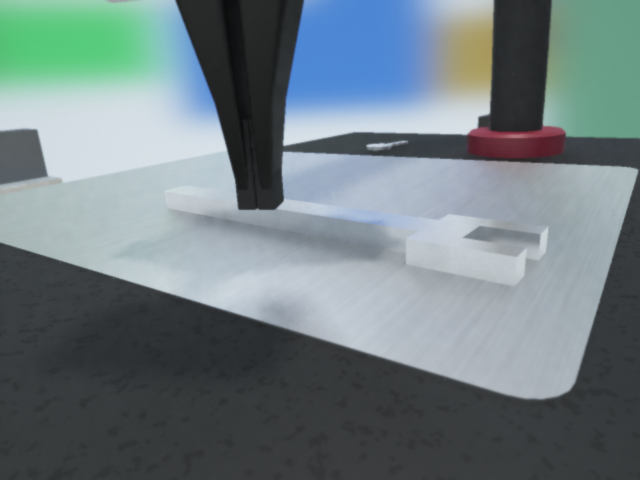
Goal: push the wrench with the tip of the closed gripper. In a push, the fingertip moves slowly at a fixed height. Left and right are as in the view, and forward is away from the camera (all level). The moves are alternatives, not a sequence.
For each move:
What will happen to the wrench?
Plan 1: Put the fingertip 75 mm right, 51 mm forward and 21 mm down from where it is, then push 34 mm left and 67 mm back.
It slides, and turns clockwise by about 25° (seen from above).
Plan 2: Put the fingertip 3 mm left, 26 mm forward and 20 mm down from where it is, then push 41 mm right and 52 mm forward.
It slides, and turns clockwise by about 25° (seen from above).
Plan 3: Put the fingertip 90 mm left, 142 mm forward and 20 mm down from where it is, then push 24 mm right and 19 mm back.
It slides along with almost no turn.
